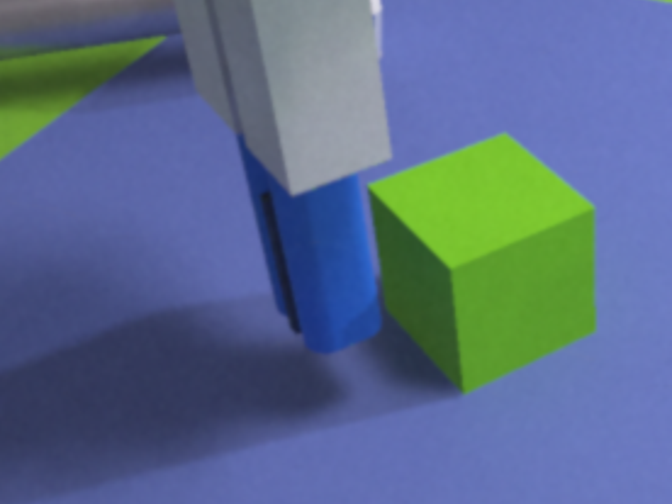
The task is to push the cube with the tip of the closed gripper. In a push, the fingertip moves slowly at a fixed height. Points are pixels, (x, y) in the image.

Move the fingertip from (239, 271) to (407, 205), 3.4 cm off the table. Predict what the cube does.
It slides, and turns clockwise by about 20° (seen from above).
